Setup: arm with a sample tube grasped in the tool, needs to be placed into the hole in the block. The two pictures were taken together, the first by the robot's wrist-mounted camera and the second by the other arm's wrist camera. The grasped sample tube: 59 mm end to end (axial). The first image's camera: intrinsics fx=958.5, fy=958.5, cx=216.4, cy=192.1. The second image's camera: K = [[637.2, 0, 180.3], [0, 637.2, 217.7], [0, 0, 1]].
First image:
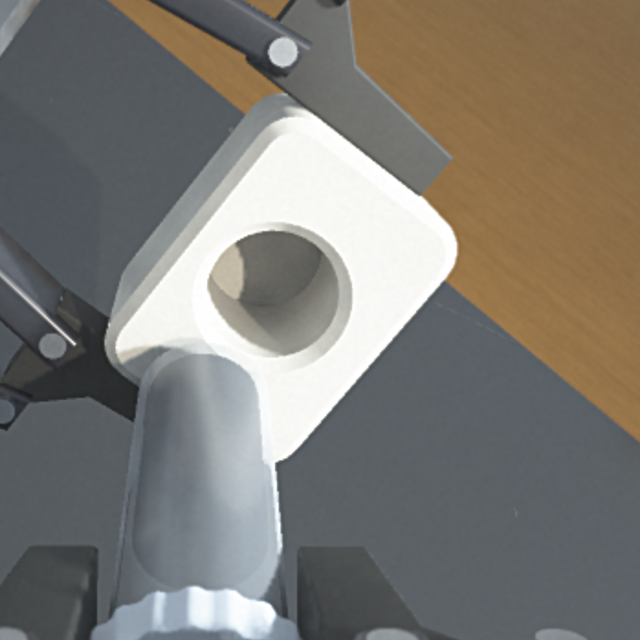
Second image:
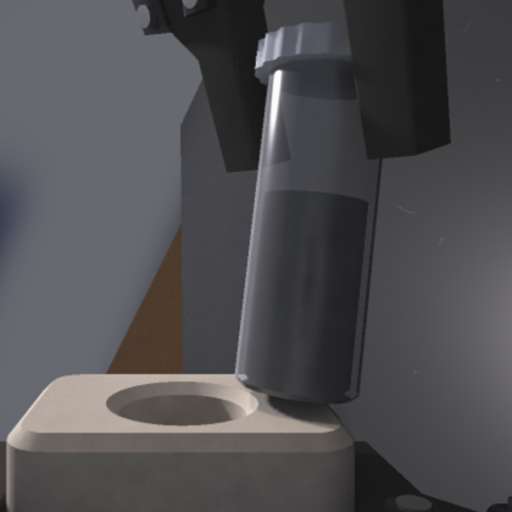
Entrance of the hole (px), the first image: (273, 299)
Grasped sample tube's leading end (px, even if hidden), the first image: (203, 395)
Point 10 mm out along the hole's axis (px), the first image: (277, 322)
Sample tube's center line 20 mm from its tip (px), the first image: (201, 475)
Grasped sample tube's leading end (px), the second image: (295, 390)
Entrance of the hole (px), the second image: (182, 401)
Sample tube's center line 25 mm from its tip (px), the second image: (310, 243)
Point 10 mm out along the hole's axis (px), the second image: (182, 341)
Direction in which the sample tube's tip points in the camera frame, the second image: [-0.12, 0.99, -0.08]
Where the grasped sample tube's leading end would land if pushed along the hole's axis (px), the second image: (295, 399)
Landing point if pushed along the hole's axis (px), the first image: (203, 391)
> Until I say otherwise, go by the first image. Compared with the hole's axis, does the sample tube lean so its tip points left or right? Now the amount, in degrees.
1.3 deg right
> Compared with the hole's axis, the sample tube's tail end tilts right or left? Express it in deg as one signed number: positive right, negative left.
-1.3
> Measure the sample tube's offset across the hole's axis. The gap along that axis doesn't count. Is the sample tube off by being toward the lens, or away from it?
Away from the lens, 14.7 mm.
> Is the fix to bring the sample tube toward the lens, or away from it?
Toward the lens, 14.7 mm.
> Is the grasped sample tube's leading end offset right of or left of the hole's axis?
Left
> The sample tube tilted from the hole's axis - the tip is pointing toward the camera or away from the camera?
Toward
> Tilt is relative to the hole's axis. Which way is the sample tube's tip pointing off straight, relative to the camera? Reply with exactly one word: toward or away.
toward
